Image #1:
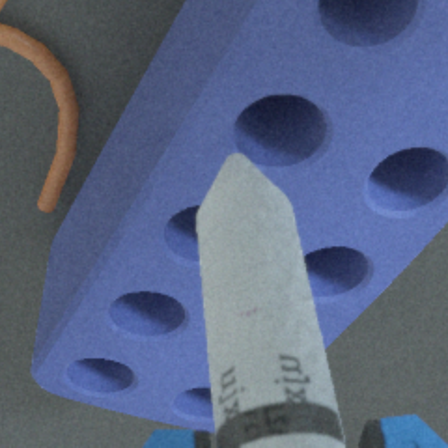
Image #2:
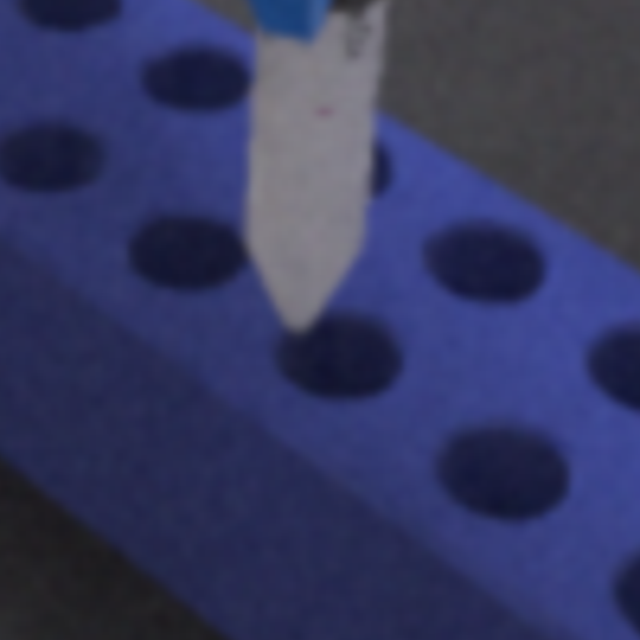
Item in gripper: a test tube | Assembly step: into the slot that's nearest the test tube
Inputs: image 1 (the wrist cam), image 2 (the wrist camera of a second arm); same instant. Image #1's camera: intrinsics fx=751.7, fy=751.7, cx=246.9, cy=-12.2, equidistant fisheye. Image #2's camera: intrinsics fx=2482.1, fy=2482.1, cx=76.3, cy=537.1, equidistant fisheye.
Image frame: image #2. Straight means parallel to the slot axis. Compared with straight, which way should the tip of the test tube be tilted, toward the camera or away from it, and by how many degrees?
Away from the camera, 2°
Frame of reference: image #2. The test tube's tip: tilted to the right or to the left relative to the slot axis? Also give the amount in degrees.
1° left
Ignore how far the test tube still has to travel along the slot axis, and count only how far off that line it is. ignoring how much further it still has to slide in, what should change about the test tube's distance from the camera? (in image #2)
make it farther
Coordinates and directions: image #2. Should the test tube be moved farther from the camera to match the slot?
Yes
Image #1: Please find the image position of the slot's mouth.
(280, 135)
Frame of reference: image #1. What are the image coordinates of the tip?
(236, 161)
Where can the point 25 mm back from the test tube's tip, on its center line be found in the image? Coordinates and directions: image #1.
(254, 278)
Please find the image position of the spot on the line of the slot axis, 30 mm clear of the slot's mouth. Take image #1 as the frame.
(301, 261)
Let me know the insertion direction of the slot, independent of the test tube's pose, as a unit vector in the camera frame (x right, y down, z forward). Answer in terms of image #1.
[-0.07, -0.46, 0.88]
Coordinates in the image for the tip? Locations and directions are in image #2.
(297, 320)
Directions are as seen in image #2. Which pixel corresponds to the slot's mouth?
(340, 352)
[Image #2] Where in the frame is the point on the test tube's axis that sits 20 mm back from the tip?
(307, 190)
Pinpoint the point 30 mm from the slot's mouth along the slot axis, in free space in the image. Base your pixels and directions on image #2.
(354, 168)
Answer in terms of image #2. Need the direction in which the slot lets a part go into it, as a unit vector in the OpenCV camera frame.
[0.01, 0.71, 0.71]
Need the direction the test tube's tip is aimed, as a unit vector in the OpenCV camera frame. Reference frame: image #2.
[-0.01, 0.73, 0.68]
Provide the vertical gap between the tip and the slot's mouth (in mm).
11
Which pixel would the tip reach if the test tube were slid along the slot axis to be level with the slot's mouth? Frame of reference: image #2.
(293, 385)
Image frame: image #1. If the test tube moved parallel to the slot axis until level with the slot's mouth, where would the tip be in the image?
(232, 120)
